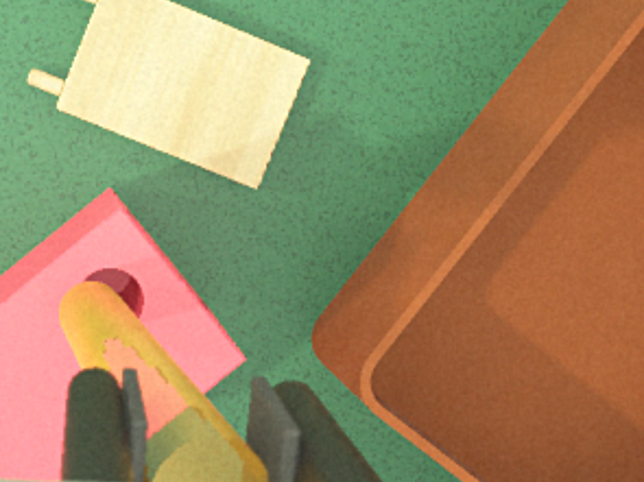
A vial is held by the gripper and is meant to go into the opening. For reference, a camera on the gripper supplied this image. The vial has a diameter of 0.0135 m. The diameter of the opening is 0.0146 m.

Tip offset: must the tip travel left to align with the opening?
no
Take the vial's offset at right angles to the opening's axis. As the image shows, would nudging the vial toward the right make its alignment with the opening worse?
No
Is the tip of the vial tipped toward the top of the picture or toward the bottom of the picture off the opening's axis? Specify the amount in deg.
1° up
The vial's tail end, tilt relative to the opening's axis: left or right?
right
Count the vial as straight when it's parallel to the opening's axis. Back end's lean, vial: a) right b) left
a
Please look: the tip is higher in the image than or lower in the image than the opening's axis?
lower
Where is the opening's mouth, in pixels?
(110, 301)
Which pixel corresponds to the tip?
(90, 312)
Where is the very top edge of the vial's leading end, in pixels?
(90, 283)
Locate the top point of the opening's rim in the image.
(110, 267)
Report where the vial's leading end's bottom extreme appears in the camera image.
(90, 340)
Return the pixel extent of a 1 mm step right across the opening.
4.6
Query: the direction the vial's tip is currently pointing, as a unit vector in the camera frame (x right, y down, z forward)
[-0.17, -0.11, 0.98]
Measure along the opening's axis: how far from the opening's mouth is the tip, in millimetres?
Hard to tell from nearly end-on: roughly 0 to 9 mm. A look from the side would help.
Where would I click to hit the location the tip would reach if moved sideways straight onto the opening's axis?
(111, 306)
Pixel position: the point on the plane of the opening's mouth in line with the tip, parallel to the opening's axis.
(89, 306)
